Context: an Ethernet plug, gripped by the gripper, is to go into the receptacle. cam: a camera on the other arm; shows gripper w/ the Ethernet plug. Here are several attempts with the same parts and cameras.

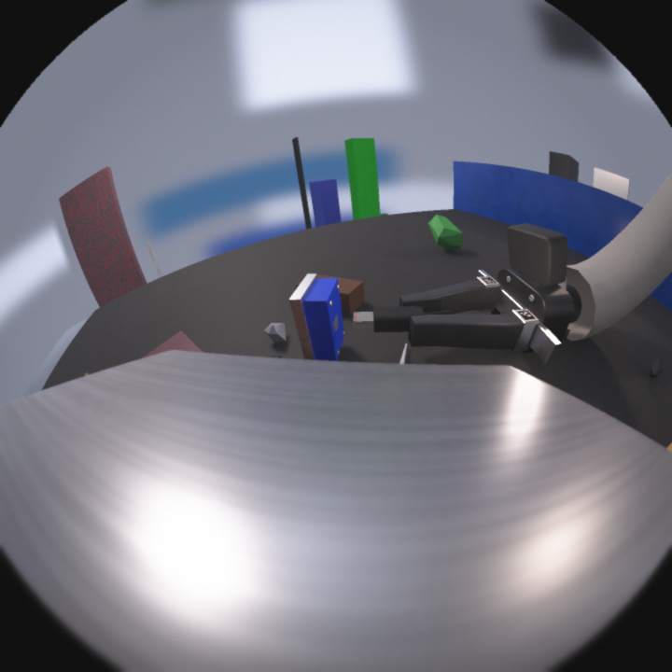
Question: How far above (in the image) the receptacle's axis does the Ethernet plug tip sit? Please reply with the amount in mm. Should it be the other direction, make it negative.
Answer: 2
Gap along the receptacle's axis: 13 mm

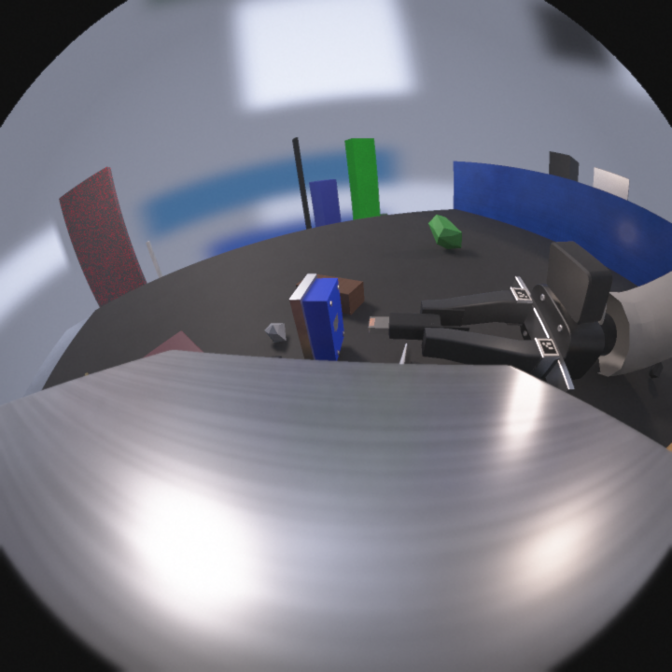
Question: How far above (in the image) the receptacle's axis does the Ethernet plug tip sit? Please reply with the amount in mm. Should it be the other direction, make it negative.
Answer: -1
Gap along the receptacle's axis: 26 mm

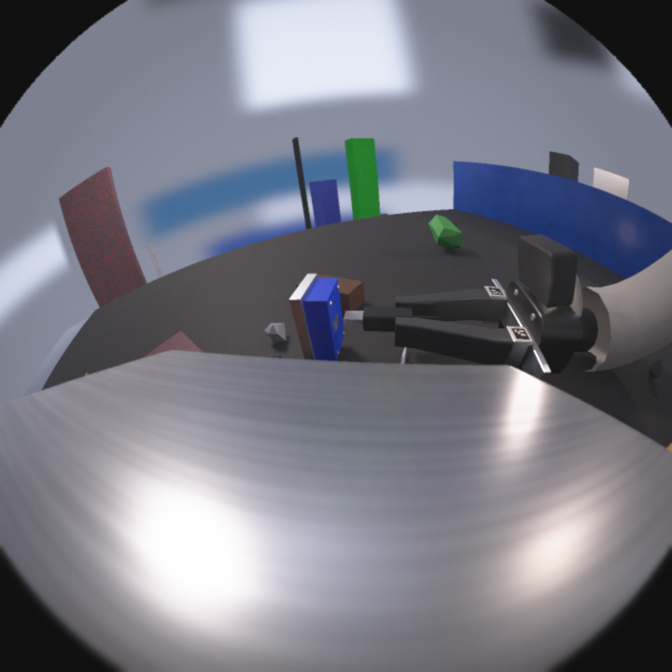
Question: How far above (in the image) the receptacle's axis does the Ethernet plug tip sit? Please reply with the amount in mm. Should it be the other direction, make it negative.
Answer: 3
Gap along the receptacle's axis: 5 mm
